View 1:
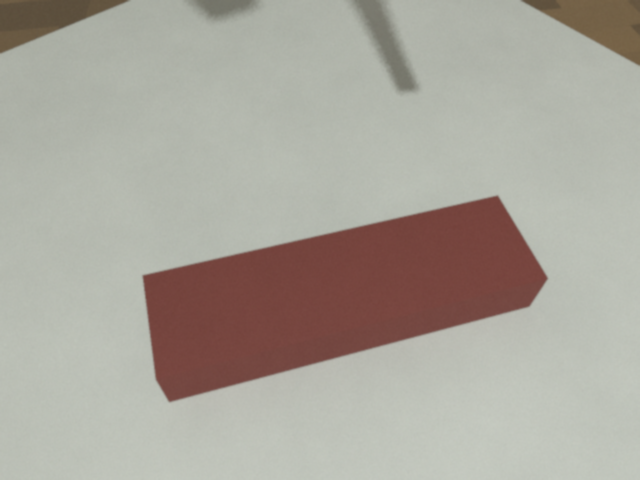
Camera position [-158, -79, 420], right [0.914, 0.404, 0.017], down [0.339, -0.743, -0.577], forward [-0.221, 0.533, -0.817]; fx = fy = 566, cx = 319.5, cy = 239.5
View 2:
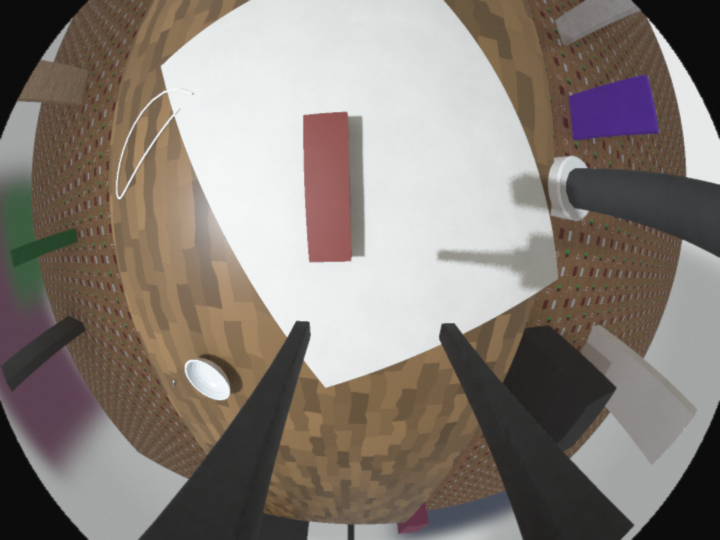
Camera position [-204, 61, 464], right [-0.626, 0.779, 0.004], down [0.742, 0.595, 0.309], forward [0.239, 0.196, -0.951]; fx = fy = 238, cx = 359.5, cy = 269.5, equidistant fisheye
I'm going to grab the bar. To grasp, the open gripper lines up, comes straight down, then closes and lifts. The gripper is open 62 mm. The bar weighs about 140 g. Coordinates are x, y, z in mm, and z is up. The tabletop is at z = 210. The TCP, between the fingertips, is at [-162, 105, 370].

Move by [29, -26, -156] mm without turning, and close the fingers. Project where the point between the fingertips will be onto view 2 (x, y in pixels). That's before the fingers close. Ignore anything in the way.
[331, 257]

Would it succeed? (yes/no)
yes

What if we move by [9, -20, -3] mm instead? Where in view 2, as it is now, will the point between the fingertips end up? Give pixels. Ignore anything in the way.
[331, 317]

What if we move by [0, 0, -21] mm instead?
[374, 310]
